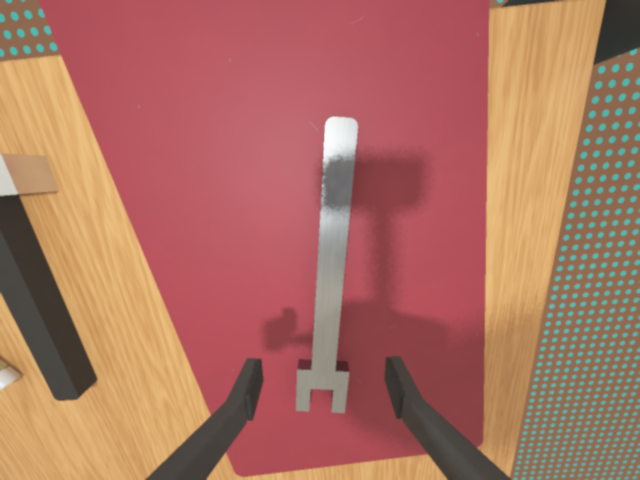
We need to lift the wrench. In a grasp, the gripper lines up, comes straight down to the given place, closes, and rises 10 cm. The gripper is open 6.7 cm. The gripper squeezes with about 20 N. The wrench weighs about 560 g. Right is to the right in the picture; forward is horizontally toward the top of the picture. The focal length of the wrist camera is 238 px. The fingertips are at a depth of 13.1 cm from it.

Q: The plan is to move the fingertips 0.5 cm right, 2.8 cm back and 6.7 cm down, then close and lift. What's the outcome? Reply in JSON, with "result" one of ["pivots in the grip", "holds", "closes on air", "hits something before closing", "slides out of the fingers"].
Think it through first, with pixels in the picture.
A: Open fingertips: (289, 332) and (367, 331)
Their height above the table: 0.7 cm
Way in: clear.
The fingers overlap it by 0.5 cm from their tips.
Width at the pads: 2.1 cm
Once gripped, the pads press on it head-on.
Weight: about 560 g
Center of mass: (328, 301), 2.9 cm horizontally from the middle of where it's gripped
The pads can hold that.
Answer: {"result": "holds"}

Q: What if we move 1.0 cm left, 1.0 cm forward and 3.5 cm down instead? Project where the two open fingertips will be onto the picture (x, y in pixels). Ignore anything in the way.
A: (258, 316) and (357, 314)

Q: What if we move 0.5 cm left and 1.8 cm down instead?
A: (260, 346) and (368, 344)

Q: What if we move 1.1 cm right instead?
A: (282, 369) and (404, 367)

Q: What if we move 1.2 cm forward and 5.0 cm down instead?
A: (277, 302) and (368, 300)
